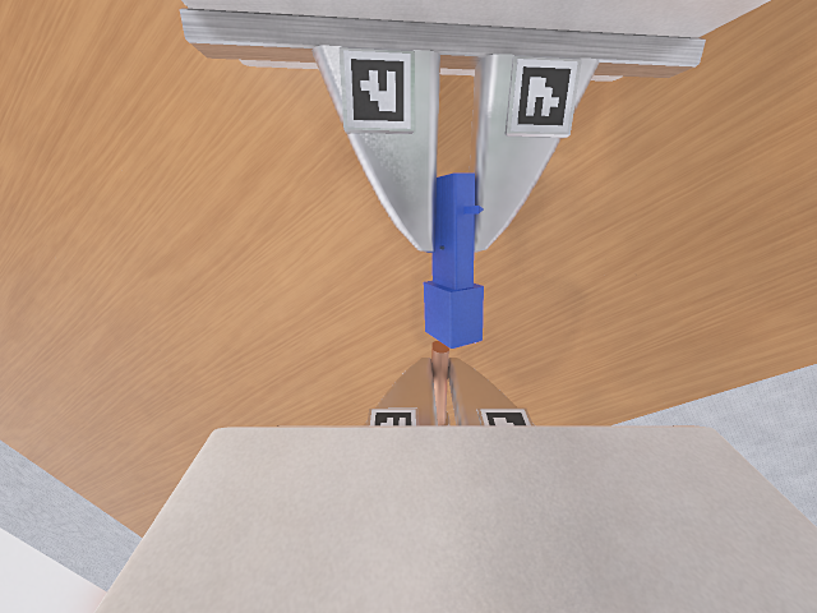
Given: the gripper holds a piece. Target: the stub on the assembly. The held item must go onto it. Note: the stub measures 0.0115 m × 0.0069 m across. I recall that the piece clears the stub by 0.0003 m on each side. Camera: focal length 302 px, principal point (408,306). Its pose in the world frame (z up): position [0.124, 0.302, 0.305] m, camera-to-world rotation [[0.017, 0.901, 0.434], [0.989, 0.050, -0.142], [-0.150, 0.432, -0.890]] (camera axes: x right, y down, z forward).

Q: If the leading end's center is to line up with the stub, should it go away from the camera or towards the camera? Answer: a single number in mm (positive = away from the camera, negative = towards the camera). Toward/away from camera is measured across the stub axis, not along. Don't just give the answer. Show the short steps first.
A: Leading end at (452,336), stub at (440,346)
Gap along the axis ≈ 16.4 mm
Pushed straight on, it lands at (450,379)
Its miss has a component of 32.3 px towards the camera
Scale that way ≈ 1.29 px/mm
Offset = 32.3 / 1.29 = 25.0 mm
Answer: 25.0

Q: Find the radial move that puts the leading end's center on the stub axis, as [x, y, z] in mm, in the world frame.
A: [2.9, -4.6, -24.8]

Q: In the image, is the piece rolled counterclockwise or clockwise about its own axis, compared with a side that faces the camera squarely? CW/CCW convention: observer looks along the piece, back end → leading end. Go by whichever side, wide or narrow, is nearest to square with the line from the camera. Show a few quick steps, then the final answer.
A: Across its leading end, its midline runs from (436,340) to (467,332)
Square to the camera, that would run from (434,336) to (471,336)
So it's rolled about 33° counterclockwise
Answer: Counterclockwise

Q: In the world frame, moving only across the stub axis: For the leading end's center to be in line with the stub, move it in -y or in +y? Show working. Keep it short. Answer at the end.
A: Move right ≈ -4.2 mm, along [0.00, 1.00, -0.02]
Move away from the camera ≈ 25.0 mm, along [0.12, -0.02, -0.99]
y: -4.2 × 1.0 + 25.0 × -0.02 = -4.7 mm
Answer: -y

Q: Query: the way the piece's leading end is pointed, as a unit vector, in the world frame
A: [0.99, 0.06, 0.14]

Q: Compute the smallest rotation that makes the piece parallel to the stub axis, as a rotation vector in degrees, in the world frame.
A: [0, 1, -3]

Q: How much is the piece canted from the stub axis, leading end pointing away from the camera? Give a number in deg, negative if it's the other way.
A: -2

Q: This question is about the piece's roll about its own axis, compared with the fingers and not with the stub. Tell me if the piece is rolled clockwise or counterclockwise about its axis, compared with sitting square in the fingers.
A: Counterclockwise

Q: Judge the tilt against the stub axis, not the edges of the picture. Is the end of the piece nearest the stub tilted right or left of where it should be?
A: right

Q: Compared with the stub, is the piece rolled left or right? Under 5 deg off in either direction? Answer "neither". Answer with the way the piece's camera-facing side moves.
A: Right

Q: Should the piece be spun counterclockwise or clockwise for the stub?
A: Clockwise

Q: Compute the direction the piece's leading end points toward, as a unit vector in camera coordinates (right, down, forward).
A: [0.05, 0.95, 0.29]
